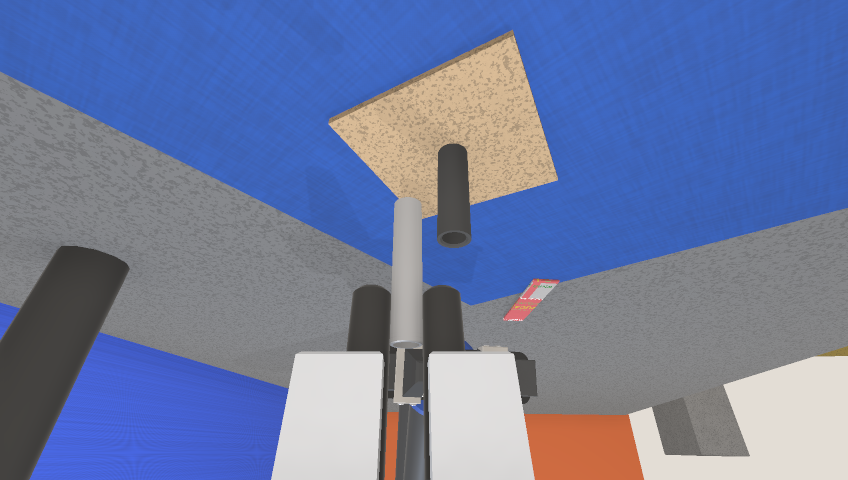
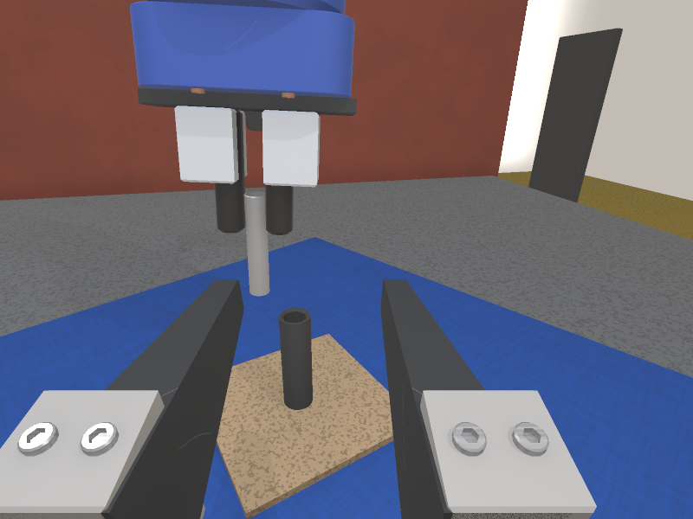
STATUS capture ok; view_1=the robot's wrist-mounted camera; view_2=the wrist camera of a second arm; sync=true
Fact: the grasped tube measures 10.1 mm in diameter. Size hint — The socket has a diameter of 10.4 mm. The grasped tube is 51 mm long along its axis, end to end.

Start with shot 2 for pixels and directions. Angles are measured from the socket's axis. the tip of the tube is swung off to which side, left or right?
left

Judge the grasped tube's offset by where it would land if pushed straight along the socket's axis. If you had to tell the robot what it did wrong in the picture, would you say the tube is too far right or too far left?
I'd say it's too far left.

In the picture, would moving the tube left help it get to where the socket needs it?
No

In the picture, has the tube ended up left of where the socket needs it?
Yes

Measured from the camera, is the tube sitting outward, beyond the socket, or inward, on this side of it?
Outward

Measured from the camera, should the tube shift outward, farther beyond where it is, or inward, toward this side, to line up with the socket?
Inward

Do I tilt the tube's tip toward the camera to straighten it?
Yes.

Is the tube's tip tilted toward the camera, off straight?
No.
